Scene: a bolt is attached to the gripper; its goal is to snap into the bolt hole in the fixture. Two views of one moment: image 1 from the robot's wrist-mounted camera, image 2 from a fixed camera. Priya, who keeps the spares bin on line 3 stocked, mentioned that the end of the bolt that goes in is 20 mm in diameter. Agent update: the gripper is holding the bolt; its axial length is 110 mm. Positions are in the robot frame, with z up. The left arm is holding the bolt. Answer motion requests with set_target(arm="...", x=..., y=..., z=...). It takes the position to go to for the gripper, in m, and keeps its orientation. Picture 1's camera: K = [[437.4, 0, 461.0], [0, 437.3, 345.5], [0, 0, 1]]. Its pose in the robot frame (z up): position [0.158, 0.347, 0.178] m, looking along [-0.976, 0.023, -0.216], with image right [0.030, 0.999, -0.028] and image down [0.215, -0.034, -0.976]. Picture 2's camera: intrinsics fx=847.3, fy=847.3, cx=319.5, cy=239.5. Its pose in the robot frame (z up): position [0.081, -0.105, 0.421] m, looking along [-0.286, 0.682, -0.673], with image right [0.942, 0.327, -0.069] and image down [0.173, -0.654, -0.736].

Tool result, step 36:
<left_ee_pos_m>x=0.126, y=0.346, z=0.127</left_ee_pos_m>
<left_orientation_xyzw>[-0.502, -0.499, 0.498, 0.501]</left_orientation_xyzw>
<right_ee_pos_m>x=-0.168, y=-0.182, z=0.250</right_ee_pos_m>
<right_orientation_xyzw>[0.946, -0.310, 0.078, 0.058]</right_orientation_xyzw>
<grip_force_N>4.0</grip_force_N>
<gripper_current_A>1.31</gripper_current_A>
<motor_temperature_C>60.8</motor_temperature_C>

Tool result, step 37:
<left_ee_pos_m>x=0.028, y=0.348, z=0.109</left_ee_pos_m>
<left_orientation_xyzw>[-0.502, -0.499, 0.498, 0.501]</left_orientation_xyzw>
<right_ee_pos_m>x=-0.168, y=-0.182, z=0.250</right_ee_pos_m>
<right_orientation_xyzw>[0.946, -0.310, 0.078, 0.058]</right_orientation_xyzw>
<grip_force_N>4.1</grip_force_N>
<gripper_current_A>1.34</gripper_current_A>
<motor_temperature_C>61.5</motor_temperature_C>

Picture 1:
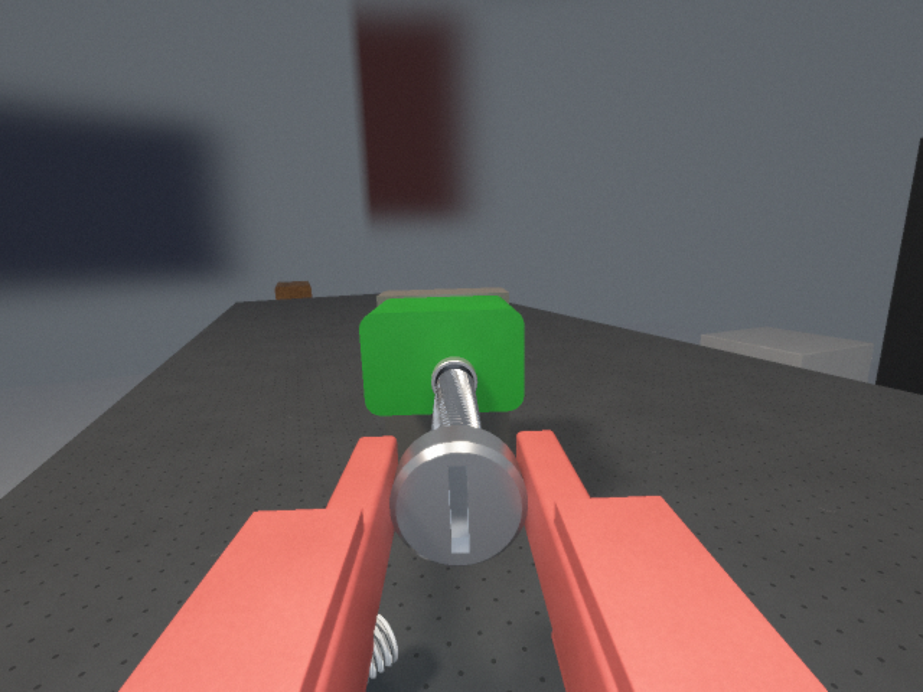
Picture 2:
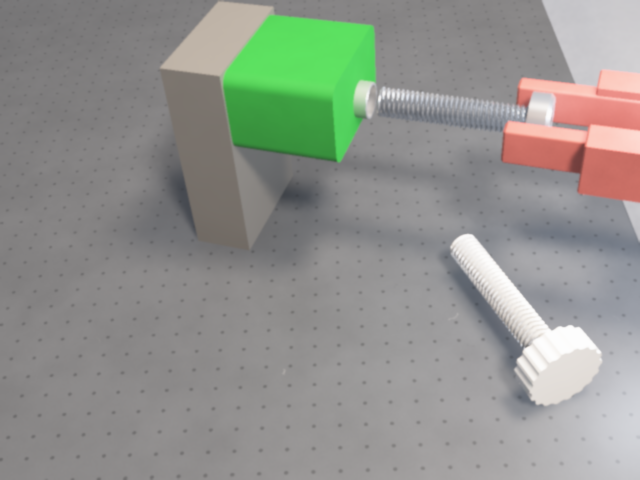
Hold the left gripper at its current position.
set_target(arm="left", x=0.028, y=0.348, z=0.109)
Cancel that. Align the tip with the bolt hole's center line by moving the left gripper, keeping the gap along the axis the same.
set_target(arm="left", x=0.028, y=0.348, z=0.109)
